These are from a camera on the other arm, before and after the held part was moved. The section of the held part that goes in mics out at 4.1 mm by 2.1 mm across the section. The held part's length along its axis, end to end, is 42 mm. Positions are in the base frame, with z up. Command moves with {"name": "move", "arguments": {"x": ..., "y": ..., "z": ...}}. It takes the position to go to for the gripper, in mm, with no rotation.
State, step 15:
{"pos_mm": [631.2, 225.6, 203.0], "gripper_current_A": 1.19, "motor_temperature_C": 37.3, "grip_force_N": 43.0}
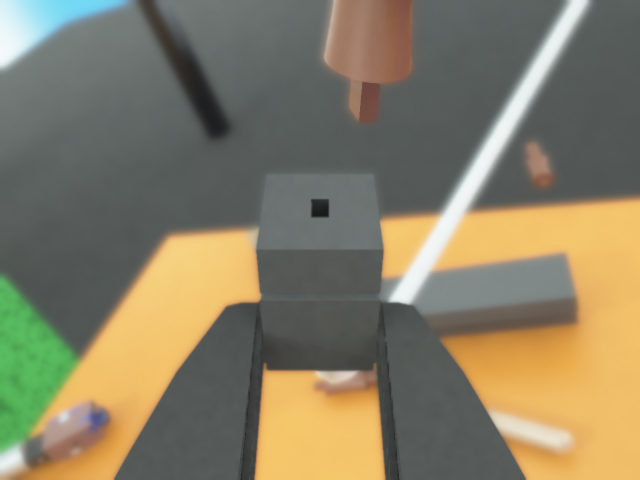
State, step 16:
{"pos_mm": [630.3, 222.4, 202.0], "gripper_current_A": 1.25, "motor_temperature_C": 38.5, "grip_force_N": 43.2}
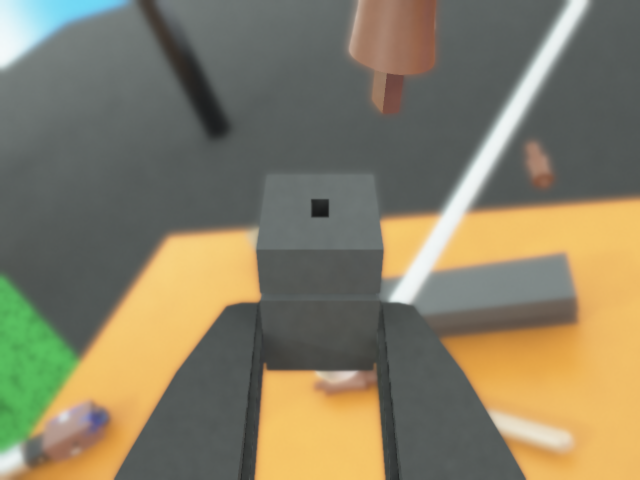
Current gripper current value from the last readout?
1.25 A
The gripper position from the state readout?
[630.3, 222.4, 202.0]
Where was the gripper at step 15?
[631.2, 225.6, 203.0]
